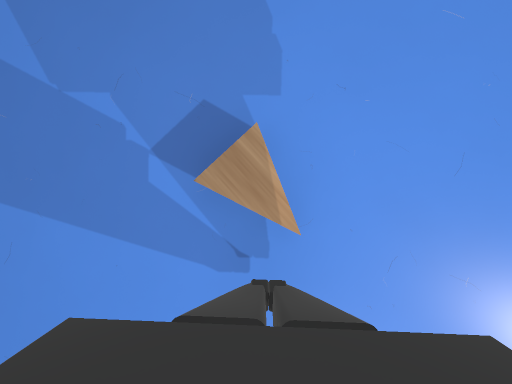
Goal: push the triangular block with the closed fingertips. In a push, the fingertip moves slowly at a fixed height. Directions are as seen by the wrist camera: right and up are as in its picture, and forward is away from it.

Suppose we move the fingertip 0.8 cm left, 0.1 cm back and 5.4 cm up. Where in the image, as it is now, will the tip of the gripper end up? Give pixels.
[253, 191]

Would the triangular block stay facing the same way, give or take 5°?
No.

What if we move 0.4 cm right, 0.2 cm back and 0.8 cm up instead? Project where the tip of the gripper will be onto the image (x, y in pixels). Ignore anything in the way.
[275, 274]
